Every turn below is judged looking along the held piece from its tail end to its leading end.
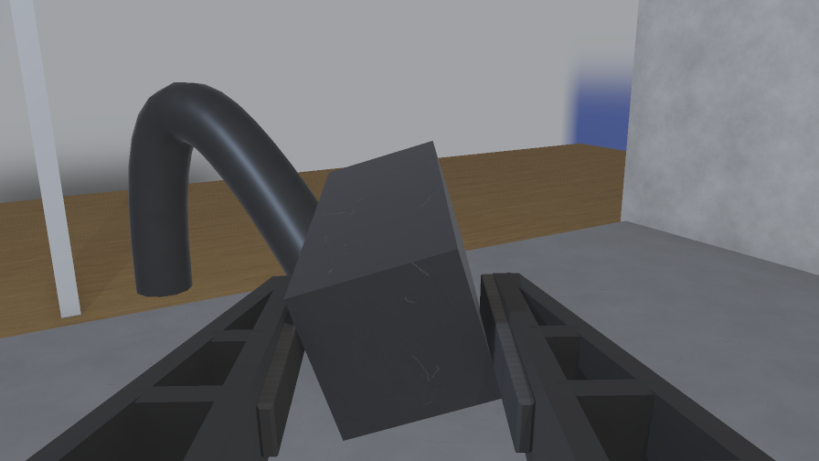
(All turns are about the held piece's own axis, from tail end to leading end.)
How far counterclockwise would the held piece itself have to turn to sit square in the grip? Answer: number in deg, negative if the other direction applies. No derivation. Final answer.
-17

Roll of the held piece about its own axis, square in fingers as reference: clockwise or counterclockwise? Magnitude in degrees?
Counterclockwise, 17°
